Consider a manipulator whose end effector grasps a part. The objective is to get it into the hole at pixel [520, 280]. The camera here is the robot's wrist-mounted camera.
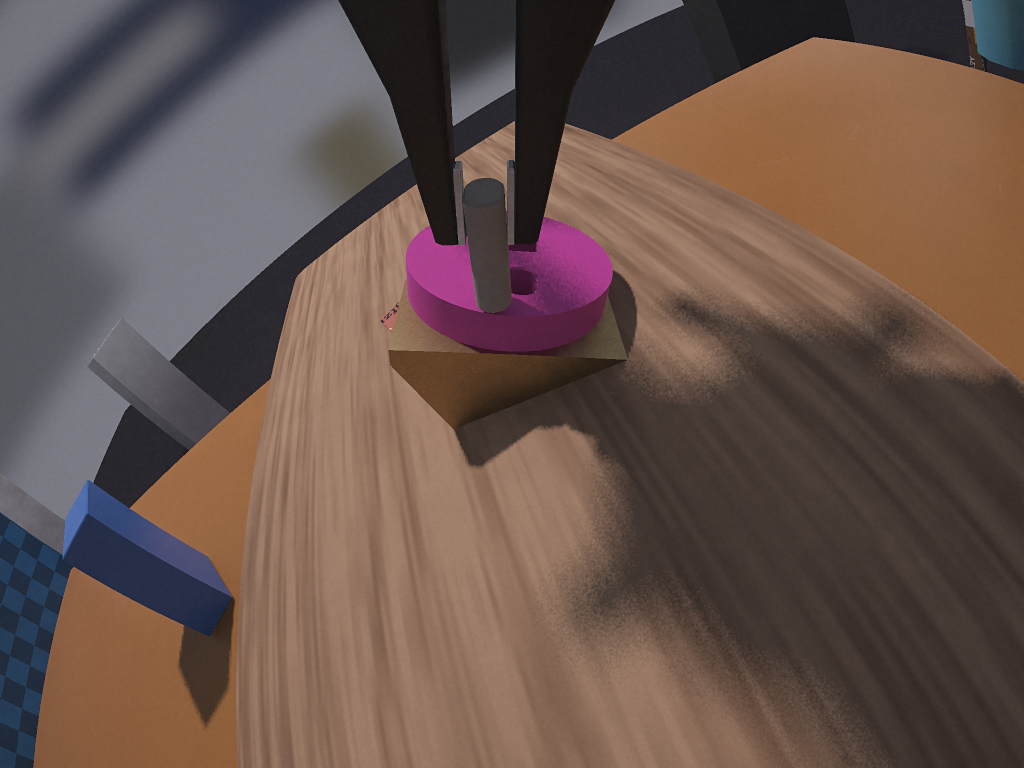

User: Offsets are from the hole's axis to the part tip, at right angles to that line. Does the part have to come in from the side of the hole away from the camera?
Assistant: No
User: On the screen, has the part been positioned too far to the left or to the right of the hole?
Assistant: It has been positioned too far to the left.
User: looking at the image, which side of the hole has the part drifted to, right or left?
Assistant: left
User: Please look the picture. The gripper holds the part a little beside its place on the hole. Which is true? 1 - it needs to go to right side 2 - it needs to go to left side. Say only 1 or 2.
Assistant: 1
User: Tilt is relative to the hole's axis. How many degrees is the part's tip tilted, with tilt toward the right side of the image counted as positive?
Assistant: 7°
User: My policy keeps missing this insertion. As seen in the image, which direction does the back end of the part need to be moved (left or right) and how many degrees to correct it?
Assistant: Right, 7 degrees
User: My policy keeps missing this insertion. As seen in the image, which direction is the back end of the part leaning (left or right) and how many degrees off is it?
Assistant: Left, 7 degrees
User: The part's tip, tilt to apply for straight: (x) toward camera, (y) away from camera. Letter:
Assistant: x
